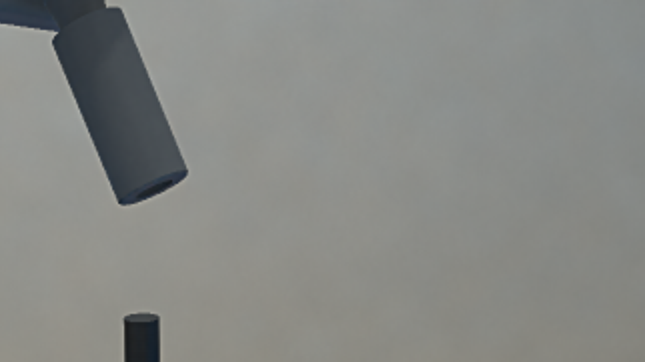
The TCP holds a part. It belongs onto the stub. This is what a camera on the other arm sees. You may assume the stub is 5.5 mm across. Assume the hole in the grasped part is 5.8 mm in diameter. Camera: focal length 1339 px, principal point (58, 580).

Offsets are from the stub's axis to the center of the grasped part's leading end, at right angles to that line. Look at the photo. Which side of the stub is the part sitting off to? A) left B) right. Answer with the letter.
B

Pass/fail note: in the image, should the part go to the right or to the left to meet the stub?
To the left

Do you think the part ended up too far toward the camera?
Yes

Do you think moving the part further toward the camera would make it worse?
Yes

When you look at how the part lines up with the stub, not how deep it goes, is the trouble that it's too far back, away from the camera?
No

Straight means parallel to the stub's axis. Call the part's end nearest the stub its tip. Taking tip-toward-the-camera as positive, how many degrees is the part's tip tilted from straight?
20 degrees

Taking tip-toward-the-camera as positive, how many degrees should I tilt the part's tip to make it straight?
-20 degrees

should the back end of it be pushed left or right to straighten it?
right

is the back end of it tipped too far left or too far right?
left
